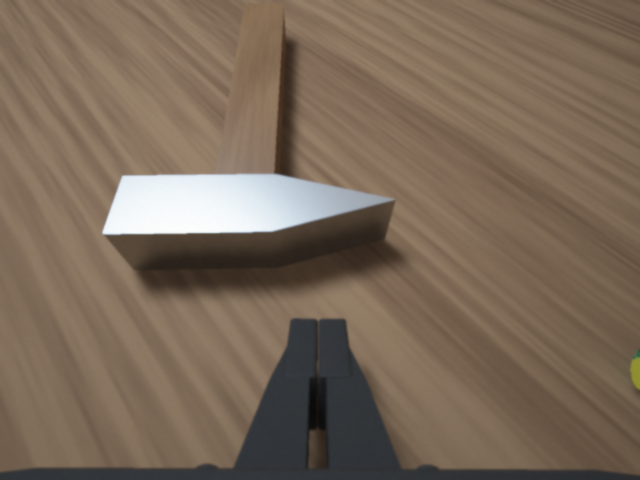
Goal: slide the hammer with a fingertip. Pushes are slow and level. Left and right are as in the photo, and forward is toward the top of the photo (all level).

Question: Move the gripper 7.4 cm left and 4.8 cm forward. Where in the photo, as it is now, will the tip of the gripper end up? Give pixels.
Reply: (129, 221)

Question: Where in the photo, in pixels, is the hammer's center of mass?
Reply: (236, 208)

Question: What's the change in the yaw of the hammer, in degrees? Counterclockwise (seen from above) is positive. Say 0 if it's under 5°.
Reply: -17

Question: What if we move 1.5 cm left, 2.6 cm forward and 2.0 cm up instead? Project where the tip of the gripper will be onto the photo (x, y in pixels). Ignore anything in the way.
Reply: (270, 241)

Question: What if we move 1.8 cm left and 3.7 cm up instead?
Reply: (244, 292)
